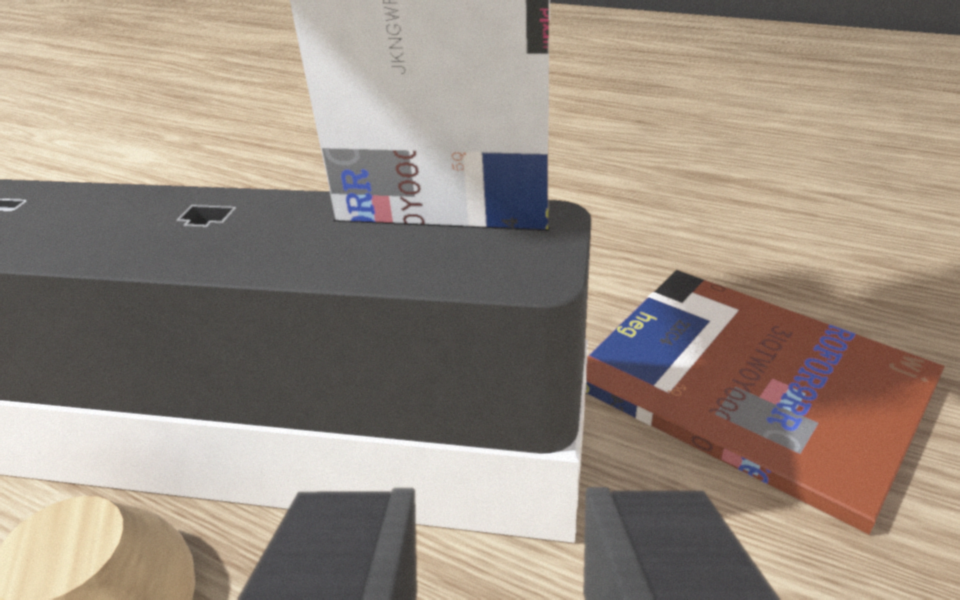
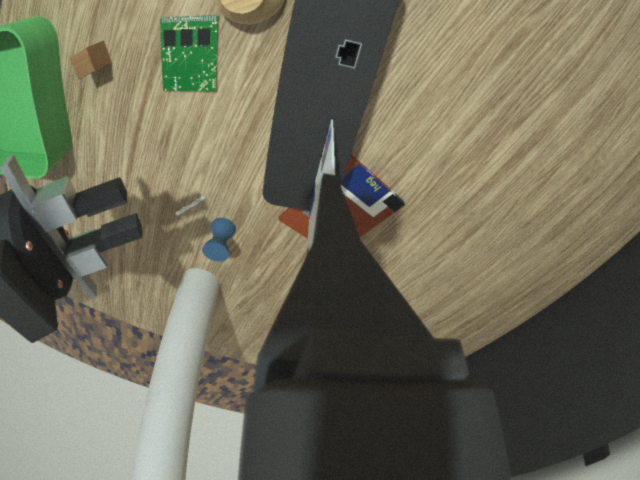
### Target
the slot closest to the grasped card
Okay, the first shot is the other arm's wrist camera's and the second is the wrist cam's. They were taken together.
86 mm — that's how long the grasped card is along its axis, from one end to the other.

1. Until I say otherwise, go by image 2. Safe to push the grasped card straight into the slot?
Yes. It's lined up and straight, so slide it straight in.
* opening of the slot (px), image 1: (438, 224)
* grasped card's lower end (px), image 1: (439, 223)
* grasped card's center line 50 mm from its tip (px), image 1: (417, 15)
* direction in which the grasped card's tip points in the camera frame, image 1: [0.05, 0.79, 0.61]
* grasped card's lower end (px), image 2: (320, 162)
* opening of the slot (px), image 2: (321, 161)
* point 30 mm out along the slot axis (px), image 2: (320, 192)
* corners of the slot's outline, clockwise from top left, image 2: (330, 118), (334, 119), (313, 199), (310, 198)
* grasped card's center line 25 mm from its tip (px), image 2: (319, 187)
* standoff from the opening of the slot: 0 mm
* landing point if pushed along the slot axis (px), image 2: (320, 162)
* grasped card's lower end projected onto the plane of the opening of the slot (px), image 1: (439, 224)
